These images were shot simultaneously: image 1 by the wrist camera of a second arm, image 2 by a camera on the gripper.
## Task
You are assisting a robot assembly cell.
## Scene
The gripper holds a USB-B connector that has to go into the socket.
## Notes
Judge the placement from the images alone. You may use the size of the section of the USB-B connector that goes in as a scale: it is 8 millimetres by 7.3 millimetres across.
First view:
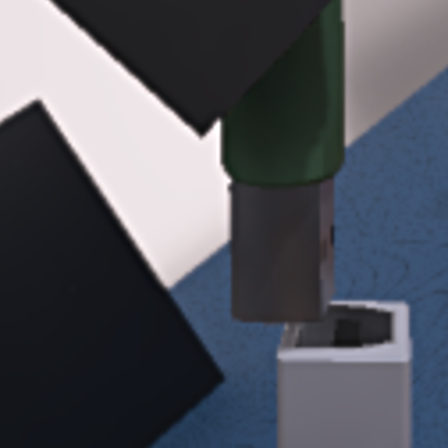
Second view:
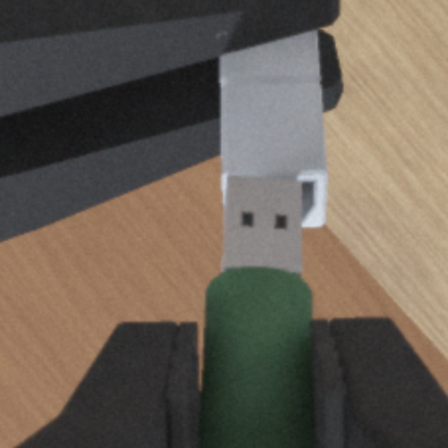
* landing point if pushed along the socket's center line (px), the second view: (260, 177)
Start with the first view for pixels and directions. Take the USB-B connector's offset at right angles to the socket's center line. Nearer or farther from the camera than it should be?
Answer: nearer
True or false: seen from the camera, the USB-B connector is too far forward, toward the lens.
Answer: True
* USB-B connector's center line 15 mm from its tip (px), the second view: (258, 315)
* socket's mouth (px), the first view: (346, 326)
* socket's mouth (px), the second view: (274, 202)
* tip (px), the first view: (287, 304)
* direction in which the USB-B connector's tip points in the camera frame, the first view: [0.01, 0.99, 0.15]
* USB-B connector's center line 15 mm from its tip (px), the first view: (283, 133)
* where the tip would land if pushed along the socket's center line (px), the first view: (287, 332)
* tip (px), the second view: (260, 195)
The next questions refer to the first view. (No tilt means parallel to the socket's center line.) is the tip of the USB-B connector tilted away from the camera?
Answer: yes
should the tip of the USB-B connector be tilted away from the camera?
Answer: no
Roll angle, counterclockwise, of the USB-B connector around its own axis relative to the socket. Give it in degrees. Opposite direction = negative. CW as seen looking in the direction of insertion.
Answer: -7
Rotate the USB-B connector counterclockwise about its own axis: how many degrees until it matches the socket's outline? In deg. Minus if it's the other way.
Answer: 7
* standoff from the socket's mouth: 2.5 mm
